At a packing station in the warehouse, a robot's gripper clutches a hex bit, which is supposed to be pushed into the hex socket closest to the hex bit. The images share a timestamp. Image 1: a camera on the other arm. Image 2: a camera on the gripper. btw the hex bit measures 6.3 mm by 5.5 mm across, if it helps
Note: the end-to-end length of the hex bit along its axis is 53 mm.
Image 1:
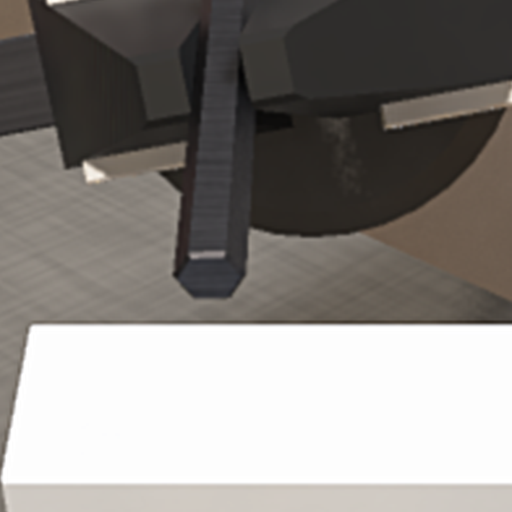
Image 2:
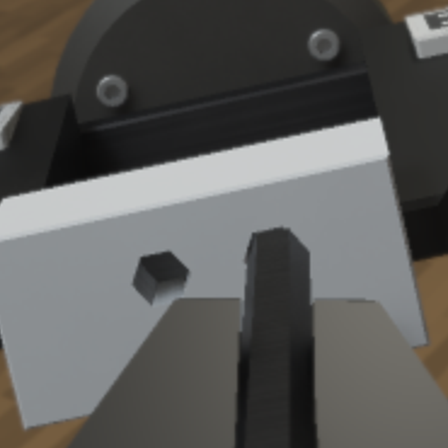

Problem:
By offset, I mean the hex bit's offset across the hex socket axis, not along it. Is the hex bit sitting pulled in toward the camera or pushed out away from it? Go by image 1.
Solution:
Pulled in toward the camera, 3.1 mm.
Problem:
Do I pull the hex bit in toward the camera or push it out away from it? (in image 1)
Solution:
Push it out away from the camera, 3.1 mm.
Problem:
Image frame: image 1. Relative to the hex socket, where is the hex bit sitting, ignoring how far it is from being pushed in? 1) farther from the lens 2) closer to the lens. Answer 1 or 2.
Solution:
2
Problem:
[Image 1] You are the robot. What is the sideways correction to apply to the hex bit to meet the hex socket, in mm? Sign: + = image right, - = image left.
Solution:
+1.6 mm
